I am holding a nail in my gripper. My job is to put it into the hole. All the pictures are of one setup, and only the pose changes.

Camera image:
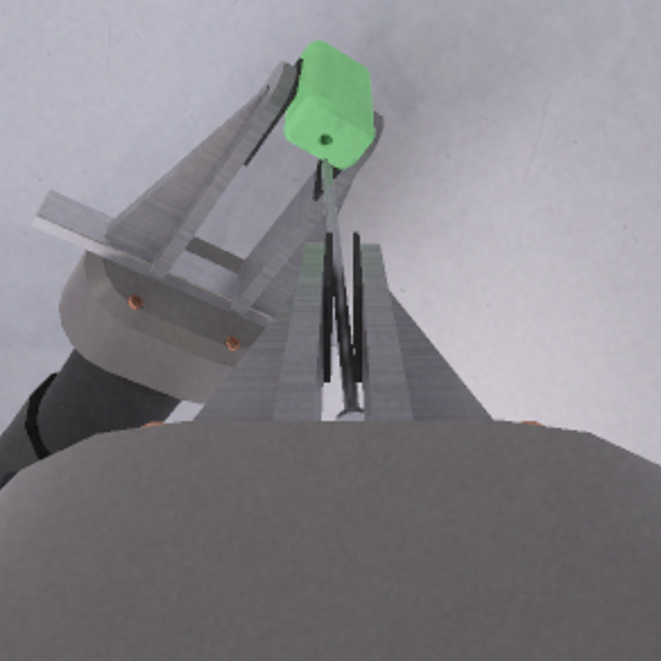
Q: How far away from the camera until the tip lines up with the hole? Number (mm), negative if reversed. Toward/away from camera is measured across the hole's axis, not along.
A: -2
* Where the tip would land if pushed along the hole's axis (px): (325, 146)

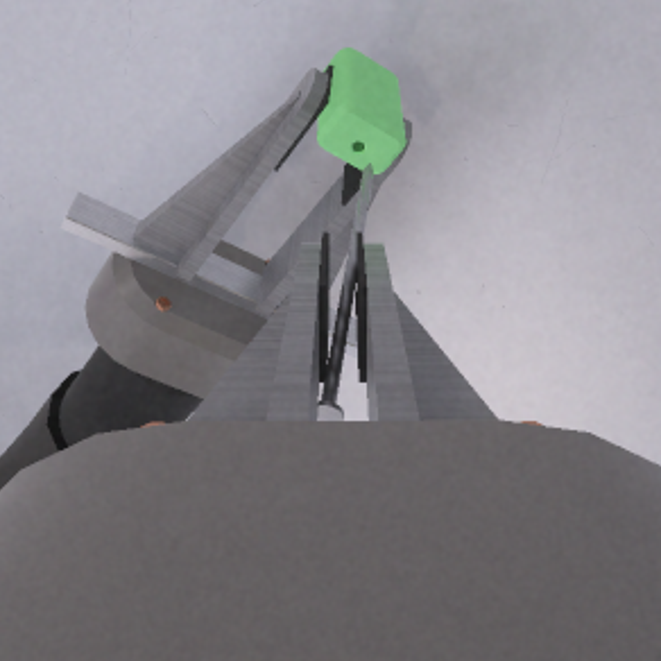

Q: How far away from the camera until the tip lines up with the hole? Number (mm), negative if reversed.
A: 0
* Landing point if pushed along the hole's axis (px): (369, 147)

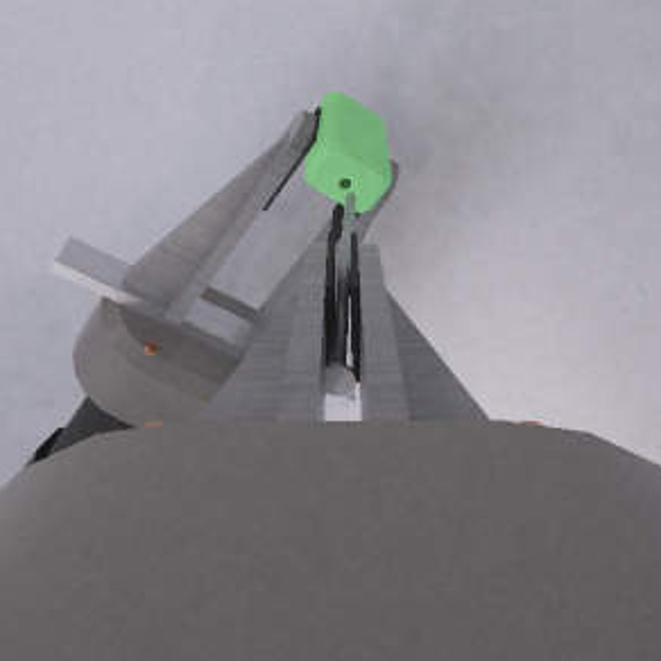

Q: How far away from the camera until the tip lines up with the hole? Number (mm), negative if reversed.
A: 1
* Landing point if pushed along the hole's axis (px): (351, 182)

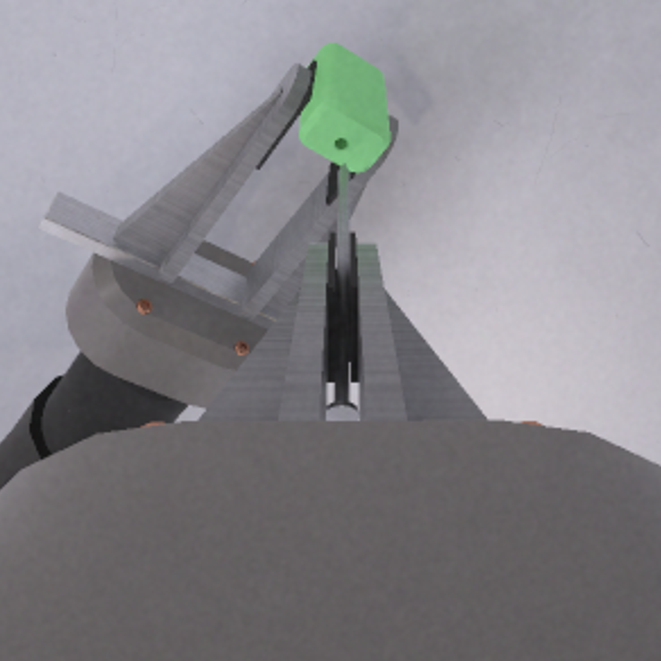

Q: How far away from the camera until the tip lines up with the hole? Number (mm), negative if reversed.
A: -4
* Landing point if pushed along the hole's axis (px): (344, 158)

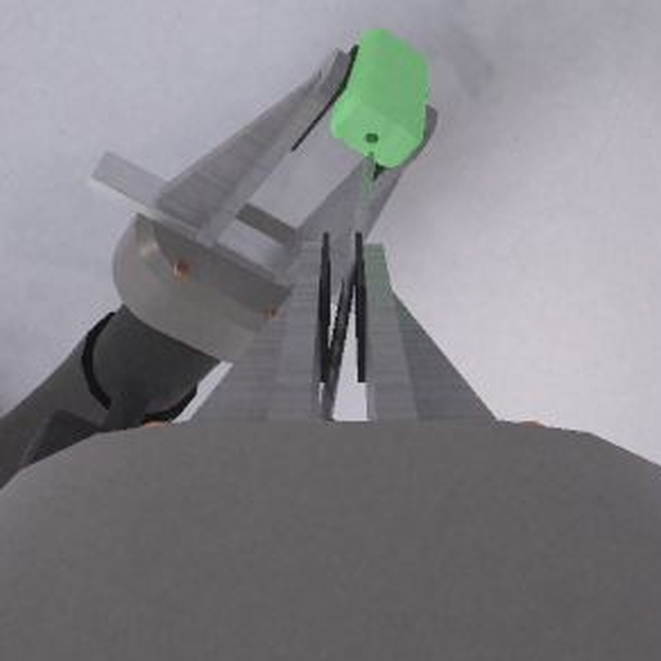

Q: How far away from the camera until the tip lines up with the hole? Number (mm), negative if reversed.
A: -3
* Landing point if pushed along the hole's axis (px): (372, 149)

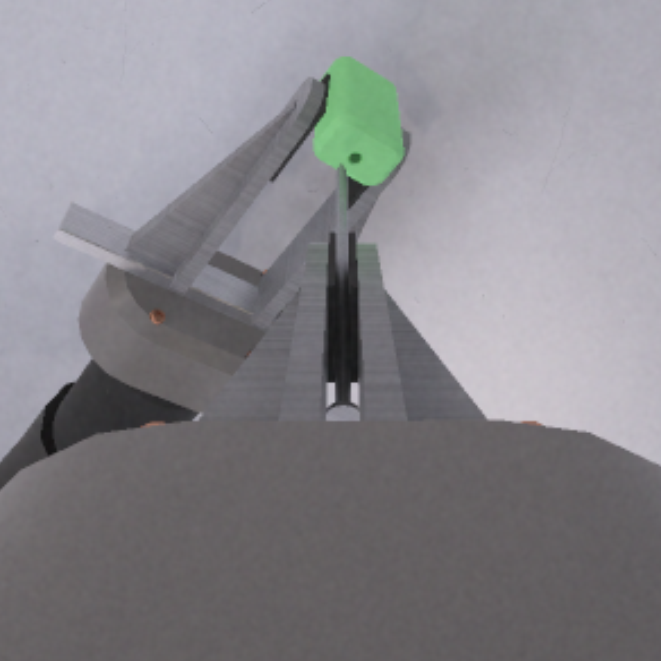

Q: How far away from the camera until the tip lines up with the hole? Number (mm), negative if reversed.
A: 0
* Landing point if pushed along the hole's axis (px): (341, 158)

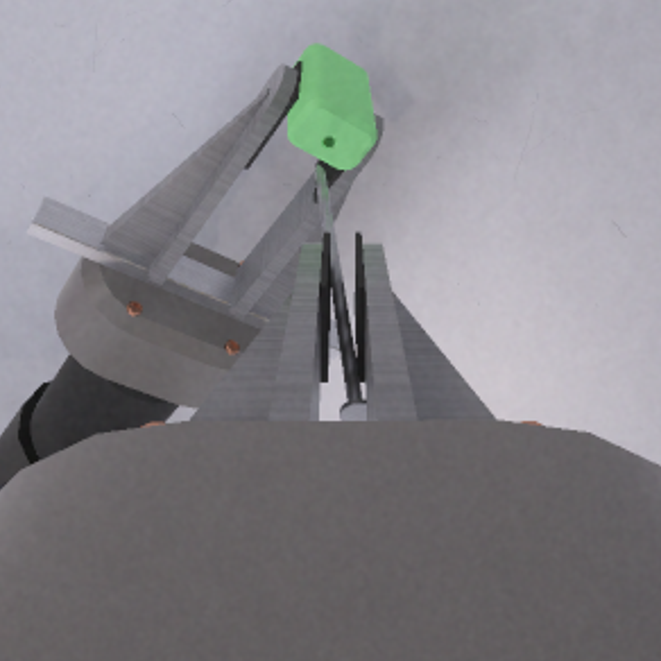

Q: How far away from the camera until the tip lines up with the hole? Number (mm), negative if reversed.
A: -2
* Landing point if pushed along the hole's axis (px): (318, 151)

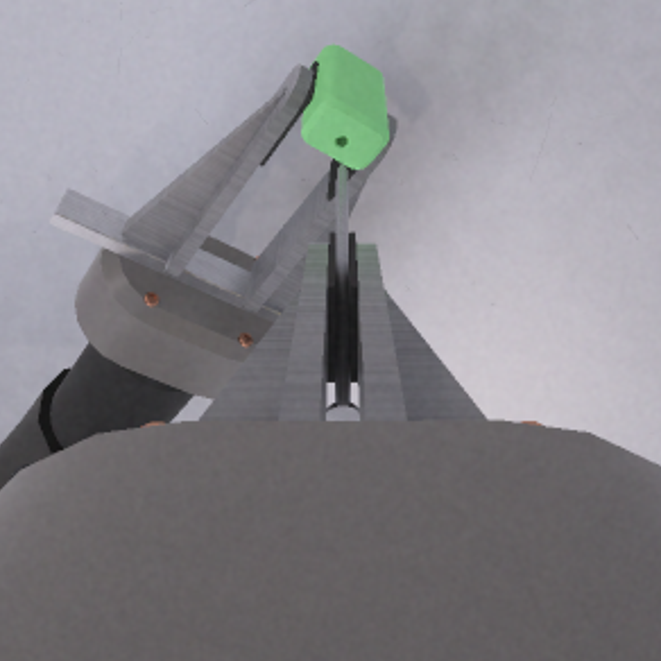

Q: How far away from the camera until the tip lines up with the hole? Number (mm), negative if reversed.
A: 0
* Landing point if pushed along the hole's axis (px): (342, 142)
